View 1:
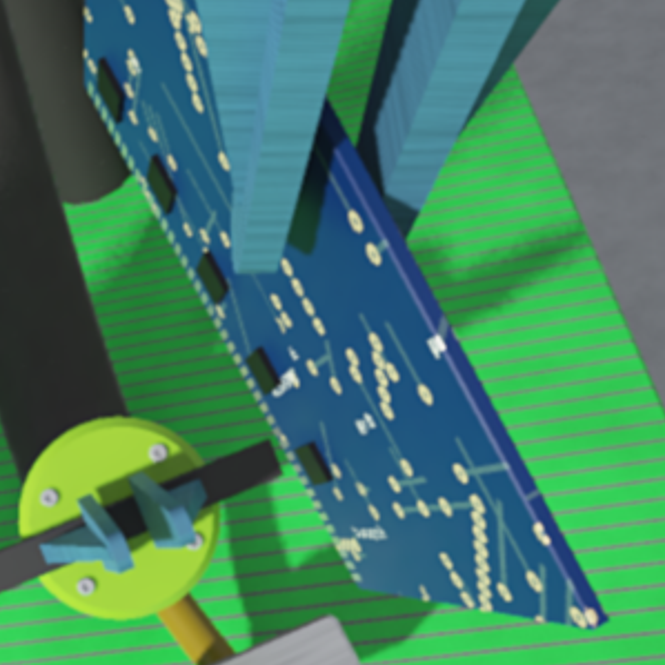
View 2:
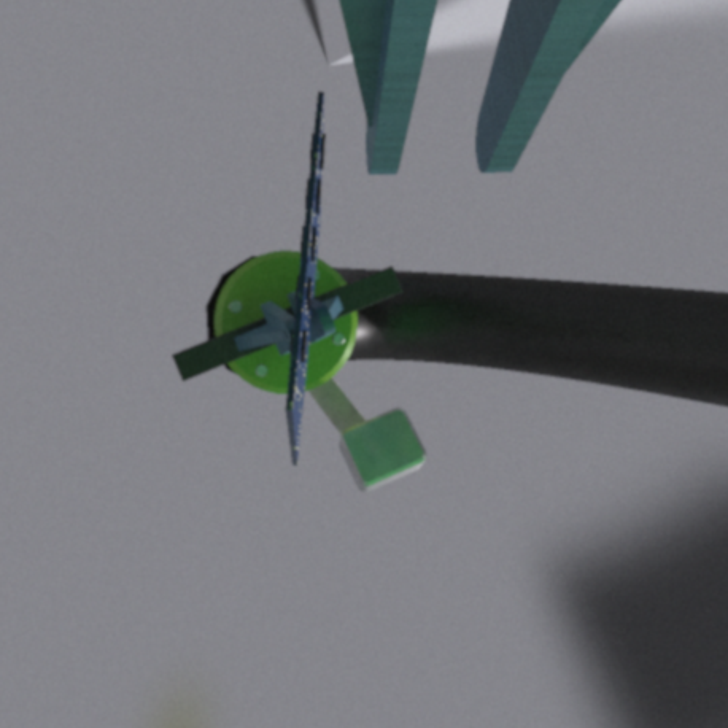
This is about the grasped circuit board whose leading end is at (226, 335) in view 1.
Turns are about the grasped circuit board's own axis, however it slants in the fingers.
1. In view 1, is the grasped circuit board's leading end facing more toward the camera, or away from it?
away
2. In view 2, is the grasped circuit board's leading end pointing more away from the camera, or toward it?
toward
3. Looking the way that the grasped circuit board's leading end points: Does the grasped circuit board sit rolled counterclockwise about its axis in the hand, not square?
yes
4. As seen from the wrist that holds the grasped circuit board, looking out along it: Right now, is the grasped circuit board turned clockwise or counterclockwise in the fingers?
counterclockwise
